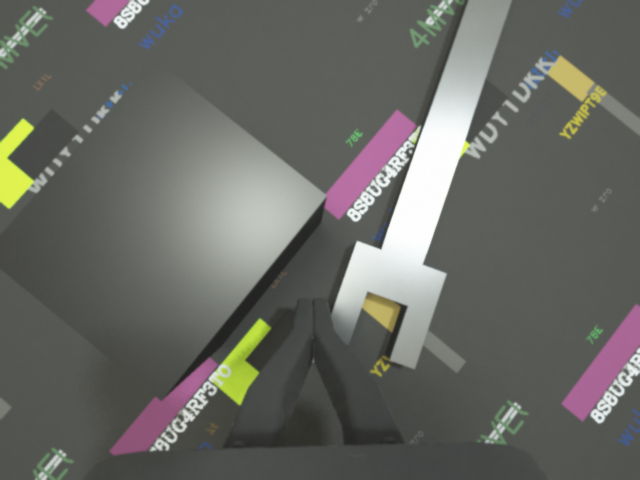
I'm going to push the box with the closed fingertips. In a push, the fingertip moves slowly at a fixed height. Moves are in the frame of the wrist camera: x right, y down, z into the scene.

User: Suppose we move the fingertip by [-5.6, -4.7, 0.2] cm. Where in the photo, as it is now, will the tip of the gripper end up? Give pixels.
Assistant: [199, 217]

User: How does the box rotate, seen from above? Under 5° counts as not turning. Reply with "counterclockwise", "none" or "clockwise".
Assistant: counterclockwise

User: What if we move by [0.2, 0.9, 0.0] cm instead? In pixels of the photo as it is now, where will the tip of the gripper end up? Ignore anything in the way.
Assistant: [316, 331]
